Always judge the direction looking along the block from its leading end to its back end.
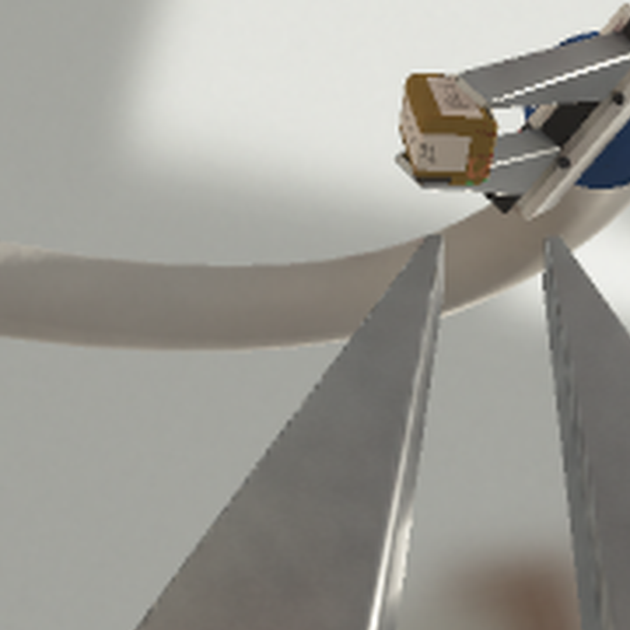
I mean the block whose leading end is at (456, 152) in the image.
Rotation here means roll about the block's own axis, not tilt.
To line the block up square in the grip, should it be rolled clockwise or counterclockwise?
clockwise
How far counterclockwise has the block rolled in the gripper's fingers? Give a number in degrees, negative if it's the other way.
+29
